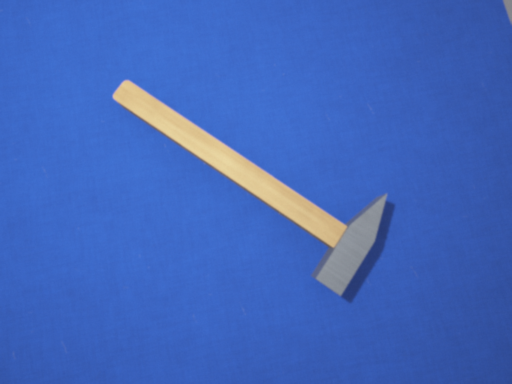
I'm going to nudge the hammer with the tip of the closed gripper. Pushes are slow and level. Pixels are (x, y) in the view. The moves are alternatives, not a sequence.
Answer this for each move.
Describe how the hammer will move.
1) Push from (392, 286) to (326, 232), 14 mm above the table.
It slides along with almost no turn.
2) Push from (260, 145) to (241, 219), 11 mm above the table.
It slides, and turns counterclockwise by about 30° (seen from above).
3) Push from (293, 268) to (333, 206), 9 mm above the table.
It slides, and turns clockwise by about 20° (seen from above).
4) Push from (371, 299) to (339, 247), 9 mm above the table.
It slides along with almost no turn.
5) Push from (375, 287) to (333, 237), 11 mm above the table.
It slides along with almost no turn.
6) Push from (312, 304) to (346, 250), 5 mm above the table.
It slides, and turns counterclockwise by about 20° (seen from above).
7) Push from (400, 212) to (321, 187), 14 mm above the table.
It slides, and turns counterclockwise by about 45° (seen from above).
